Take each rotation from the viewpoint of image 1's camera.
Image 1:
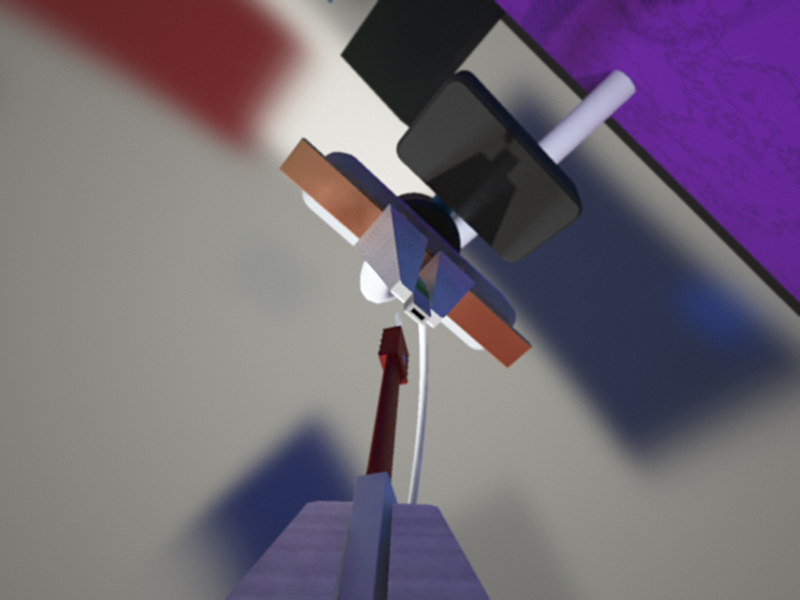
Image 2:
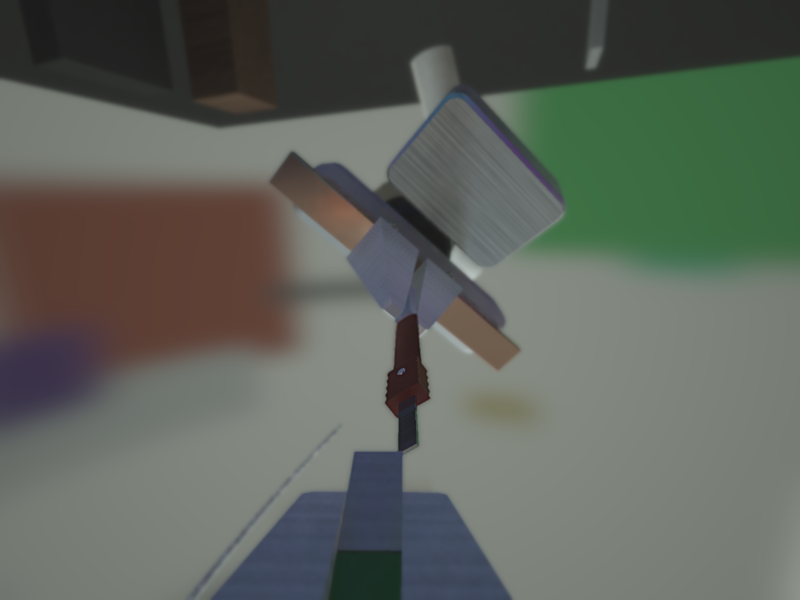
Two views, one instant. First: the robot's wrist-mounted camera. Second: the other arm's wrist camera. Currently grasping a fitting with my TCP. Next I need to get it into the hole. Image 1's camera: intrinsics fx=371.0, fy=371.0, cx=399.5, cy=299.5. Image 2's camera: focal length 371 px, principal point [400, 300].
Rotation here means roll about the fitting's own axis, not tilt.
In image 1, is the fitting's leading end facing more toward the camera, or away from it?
away
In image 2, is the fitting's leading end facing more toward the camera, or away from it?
toward
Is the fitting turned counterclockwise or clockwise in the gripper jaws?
counterclockwise
